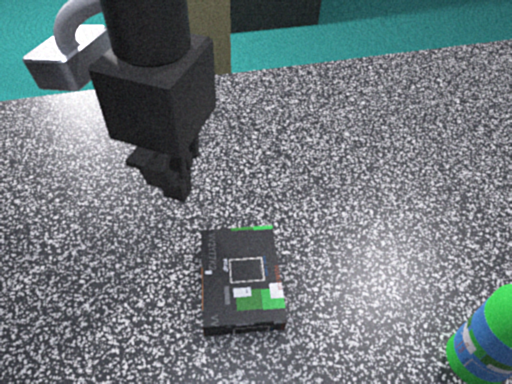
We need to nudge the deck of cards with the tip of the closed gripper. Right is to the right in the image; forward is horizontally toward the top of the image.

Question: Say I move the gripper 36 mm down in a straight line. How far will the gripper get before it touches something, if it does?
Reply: About 28 mm
